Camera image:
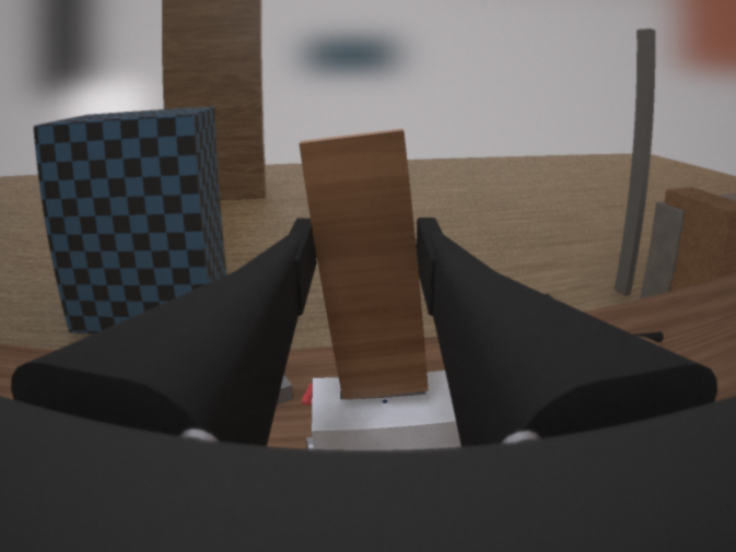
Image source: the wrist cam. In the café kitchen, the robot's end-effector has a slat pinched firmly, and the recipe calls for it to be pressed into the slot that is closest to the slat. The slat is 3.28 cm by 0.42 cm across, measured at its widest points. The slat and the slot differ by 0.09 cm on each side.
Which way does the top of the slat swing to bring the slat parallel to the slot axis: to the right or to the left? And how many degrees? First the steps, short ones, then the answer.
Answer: Lower end at (385, 392)
50 mm back along its center line: (370, 278)
If it were straight, that would be at (387, 276)
The difference has a component of 17.3 px to the left
At about 2.95 px/mm, that's 17.3 / 2.95 = 5.9 mm
Its top leans asin(5.9 / 50) = 7° that way, so its lower end points to the right
Answer: right, 7°
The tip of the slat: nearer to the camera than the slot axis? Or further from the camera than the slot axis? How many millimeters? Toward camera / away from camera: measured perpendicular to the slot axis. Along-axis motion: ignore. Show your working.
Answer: Lower end at (385, 392), slot at (383, 393)
Gap along the axis ≈ 5.8 mm
Pushed straight in, it lands at (385, 404)
Its miss has a component of 11.1 px nearer to the camera
Scale that way ≈ 1.52 px/mm
Offset = 11.1 / 1.52 = 7.3 mm
Answer: nearer, 7.3 mm
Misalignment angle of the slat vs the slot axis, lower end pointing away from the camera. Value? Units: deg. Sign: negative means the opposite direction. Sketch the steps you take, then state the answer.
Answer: If it were straight, the slat would be seen about 52° from end-on
It's seen about 51° from end-on
Its top leans 52 - 51 = 1° nearer to the camera, so its lower end points further from the camera
Answer: +1
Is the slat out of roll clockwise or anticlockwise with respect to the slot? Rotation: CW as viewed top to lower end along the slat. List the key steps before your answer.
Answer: Across its lower end, its midline runs from (342, 396) to (427, 387)
Matched to the slot, that would run from (342, 398) to (427, 385)
So it's rolled about 5° clockwise
Answer: clockwise
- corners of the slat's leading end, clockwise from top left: (343, 393), (427, 384), (428, 391), (342, 399)
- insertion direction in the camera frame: [0.01, 0.98, 0.20]
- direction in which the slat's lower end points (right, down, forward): [0.12, 0.97, 0.21]
